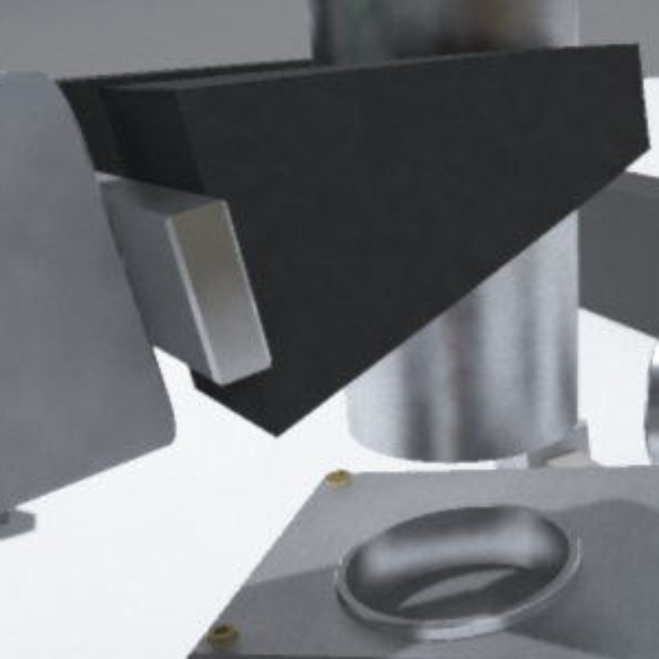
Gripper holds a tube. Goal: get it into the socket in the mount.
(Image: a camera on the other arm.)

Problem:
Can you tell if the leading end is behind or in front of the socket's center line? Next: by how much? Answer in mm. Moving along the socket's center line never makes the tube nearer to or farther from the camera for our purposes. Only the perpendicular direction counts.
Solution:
6.4 mm behind

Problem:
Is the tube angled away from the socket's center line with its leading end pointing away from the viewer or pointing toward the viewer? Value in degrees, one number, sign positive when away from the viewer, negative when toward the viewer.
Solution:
0

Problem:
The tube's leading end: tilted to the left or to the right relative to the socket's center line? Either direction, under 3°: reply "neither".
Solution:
Left

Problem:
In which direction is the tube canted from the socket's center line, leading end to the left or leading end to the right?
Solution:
Left

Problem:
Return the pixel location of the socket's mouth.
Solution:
(456,558)

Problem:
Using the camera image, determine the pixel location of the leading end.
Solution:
(462,417)

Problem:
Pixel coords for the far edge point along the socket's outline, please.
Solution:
(449,509)

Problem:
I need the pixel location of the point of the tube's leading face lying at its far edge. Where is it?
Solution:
(455,378)

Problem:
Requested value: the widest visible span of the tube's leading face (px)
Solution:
231

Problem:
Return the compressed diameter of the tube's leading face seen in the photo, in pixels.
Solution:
84

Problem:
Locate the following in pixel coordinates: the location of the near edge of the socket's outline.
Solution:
(464,617)

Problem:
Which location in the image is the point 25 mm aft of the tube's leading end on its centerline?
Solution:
(455,264)

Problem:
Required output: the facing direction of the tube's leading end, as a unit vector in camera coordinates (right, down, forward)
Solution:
[0.05, 0.89, 0.45]

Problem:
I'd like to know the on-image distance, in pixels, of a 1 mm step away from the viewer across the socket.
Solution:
2.9

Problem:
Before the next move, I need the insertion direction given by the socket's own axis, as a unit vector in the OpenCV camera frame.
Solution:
[0.15, 0.88, 0.46]

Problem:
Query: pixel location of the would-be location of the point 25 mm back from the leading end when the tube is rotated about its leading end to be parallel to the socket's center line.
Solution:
(439,266)

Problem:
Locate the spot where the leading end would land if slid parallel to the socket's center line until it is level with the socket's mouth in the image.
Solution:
(480,537)

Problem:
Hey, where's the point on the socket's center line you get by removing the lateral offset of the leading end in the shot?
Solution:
(436,436)

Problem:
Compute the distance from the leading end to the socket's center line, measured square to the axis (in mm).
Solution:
7.8
